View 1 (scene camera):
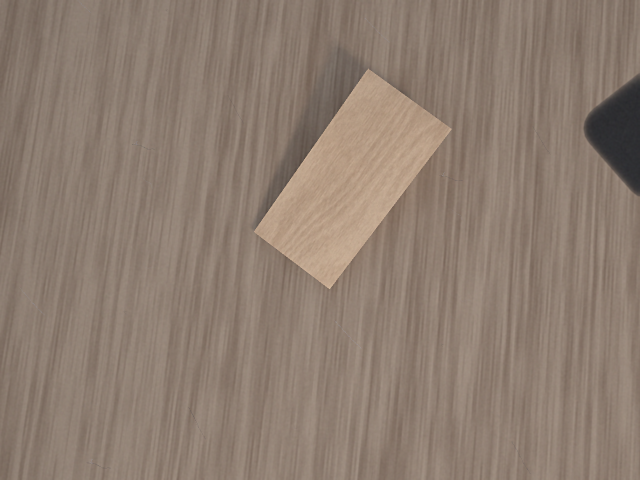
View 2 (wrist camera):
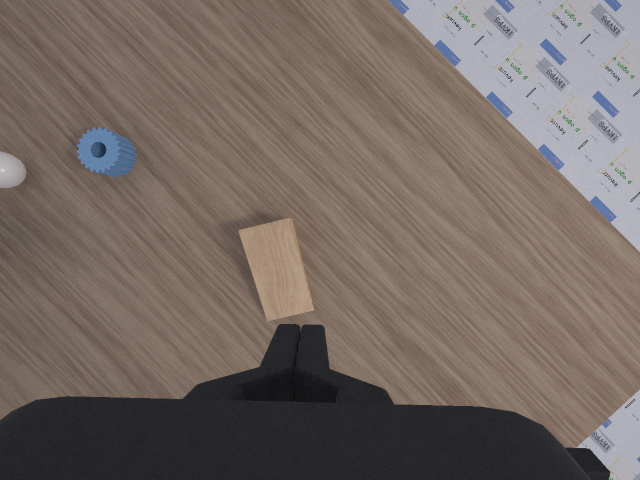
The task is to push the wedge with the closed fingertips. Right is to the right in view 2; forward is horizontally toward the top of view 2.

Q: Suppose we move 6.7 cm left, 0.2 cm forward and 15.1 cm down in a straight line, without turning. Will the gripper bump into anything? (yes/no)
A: no
